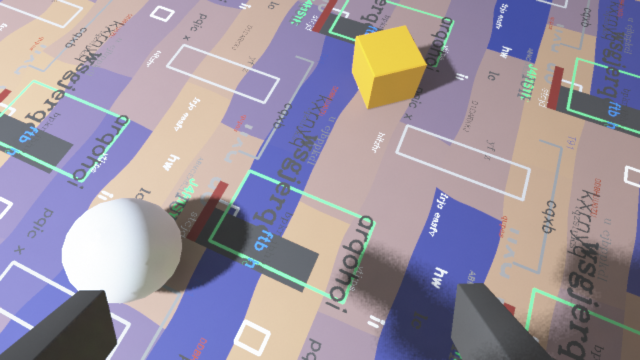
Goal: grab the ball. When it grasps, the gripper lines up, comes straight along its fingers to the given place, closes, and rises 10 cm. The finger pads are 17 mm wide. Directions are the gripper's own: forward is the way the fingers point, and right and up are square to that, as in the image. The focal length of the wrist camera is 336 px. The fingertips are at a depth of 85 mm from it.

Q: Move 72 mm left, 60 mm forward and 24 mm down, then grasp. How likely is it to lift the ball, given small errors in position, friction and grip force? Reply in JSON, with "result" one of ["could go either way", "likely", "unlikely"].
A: {"result": "likely"}

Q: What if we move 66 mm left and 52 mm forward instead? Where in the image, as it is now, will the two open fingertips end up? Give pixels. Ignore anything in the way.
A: [25, 231] and [240, 227]

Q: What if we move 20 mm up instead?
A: [95, 246] and [462, 240]

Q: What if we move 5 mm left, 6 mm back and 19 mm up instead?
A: [58, 263] and [451, 256]
